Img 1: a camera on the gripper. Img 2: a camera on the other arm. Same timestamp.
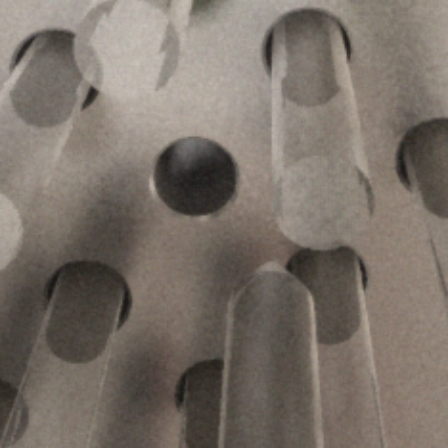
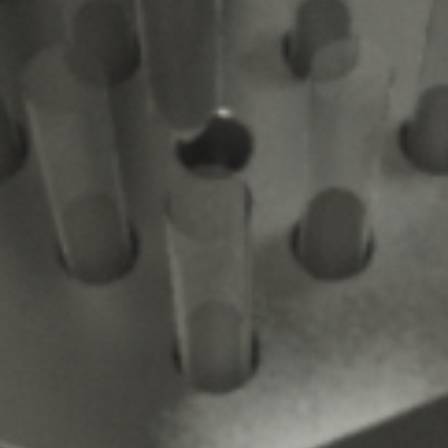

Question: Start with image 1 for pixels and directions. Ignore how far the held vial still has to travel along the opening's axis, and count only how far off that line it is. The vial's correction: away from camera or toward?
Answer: Toward the camera.

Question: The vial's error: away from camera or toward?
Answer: Away from the camera.

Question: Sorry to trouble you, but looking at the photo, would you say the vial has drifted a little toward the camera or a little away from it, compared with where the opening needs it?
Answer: away

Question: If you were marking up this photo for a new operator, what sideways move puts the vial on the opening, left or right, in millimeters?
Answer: Left, 10.0 mm

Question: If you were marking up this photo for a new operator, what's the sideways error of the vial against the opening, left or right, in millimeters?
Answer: Right, 10.0 mm
